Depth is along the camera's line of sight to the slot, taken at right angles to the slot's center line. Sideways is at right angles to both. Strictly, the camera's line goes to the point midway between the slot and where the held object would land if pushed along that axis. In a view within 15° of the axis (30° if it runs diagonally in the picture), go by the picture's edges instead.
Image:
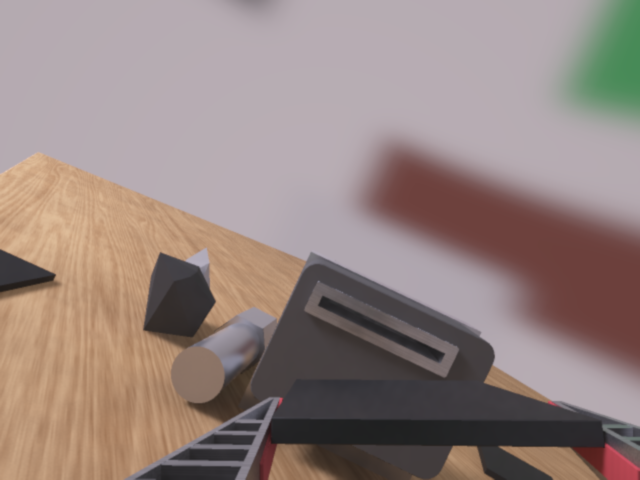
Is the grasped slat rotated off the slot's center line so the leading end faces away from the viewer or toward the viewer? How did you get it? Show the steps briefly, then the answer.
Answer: Leading end at (386, 387)
50 mm back along its center line: (415, 413)
If it were straight, that would be at (414, 462)
The difference has a component of 42.0 px toward the viewer
At about 4.0 px/mm, that's 42.0 / 4.0 = 10.5 mm
Its back end leans asin(10.5 / 50) = 12° that way, so its leading end points away from the viewer
Answer: away
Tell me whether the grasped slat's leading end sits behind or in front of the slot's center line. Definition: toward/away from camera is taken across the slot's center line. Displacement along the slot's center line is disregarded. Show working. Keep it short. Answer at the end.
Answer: Leading end at (386, 387), slot at (381, 329)
Gap along the axis ≈ 53.6 mm
Pushed straight in, it lands at (372, 347)
Its miss has a component of 12.7 px away from the viewer
Scale that way ≈ 1.99 px/mm
Offset = 12.7 / 1.99 = 6.4 mm
Answer: behind
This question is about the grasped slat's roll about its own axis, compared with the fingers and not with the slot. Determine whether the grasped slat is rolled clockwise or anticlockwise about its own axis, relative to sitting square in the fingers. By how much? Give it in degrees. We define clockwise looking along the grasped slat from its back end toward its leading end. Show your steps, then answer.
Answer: Across its leading end, its midline runs from (386, 379) to (386, 394)
Square in the fingers, that would run from (386, 379) to (386, 394)
So it's rolled about 0°
Answer: 0°
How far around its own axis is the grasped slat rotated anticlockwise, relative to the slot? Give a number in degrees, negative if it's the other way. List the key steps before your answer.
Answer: Across its leading end, its midline runs from (386, 379) to (386, 394)
Matched to the slot, that would run from (389, 380) to (383, 393)
So it's rolled about 25° anticlockwise
Answer: 25
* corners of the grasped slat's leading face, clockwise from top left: (296, 379), (477, 380), (478, 395), (296, 393)
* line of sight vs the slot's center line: 15°
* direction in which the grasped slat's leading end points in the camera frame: [0.02, 0.22, 0.98]
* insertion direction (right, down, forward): [0.03, -0.01, 1.00]
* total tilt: 14°
